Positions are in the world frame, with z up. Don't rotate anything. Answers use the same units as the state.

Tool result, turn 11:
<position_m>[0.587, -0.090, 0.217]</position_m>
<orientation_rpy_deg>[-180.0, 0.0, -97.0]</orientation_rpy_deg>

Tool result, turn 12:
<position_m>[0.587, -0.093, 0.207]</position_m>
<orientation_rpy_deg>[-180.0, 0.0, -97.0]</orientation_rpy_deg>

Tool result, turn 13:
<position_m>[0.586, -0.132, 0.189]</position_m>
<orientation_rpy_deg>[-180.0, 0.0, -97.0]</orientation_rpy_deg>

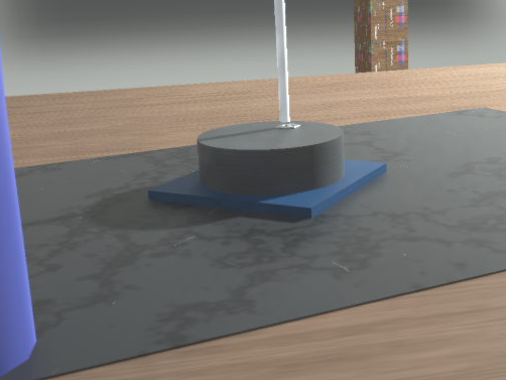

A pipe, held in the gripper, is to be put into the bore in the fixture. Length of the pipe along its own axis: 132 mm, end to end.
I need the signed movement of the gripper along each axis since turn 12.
[-0.001, -0.039, -0.018]

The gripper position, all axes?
[0.586, -0.132, 0.189]
